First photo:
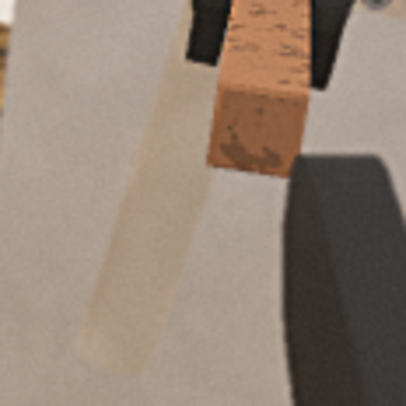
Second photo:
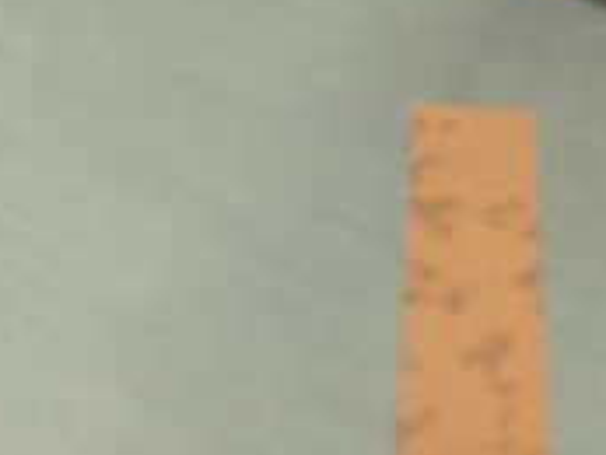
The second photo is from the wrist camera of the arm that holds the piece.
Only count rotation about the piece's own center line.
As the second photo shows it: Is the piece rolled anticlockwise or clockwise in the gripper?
Clockwise
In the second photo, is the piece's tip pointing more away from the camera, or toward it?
Away
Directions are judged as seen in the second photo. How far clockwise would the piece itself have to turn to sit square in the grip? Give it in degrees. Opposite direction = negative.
-5
